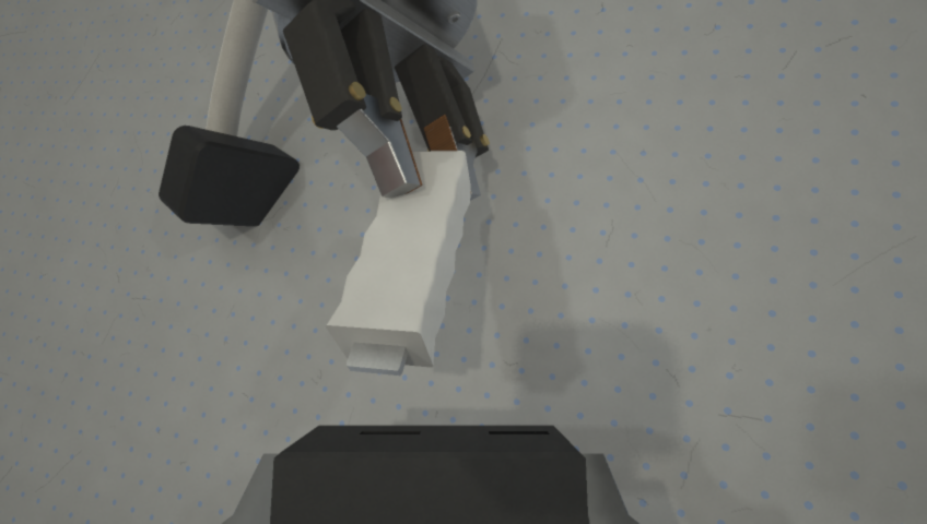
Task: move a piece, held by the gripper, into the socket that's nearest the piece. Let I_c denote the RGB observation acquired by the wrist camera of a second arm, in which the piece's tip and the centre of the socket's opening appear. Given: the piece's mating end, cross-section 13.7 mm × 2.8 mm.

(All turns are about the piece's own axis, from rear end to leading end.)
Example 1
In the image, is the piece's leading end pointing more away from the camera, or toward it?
Toward

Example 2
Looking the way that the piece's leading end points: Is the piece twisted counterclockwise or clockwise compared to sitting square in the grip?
Counterclockwise

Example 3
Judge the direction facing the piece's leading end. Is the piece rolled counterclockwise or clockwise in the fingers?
Clockwise

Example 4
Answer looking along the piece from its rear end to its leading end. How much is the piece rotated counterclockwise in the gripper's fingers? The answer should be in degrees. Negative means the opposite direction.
26.0
